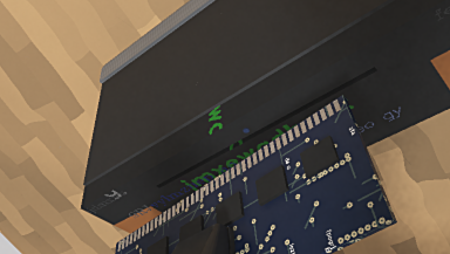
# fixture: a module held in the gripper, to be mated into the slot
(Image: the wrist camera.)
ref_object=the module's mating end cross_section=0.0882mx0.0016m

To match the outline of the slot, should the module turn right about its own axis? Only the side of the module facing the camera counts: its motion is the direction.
yes

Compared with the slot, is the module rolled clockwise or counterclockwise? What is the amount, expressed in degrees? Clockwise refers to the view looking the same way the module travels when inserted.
counterclockwise, 5°

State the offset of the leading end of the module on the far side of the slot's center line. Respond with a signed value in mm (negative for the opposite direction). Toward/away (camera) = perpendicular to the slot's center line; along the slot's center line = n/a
-9.4

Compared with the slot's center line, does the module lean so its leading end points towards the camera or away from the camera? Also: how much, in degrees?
away, 3°

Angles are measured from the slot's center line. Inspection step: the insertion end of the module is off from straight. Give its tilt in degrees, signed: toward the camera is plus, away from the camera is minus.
-3°

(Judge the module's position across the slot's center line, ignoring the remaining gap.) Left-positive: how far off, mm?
13.4 mm

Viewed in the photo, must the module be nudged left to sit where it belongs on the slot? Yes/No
No
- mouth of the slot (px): (252, 135)
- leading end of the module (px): (213, 181)
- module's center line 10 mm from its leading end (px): (215, 211)
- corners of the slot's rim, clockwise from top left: (159, 184), (368, 70), (371, 73), (162, 186)
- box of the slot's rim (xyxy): [159, 70, 371, 186]
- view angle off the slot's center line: 50°
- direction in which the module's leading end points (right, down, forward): [-0.02, -0.65, 0.76]
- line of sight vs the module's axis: 52°
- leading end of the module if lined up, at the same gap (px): (261, 195)
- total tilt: 3°
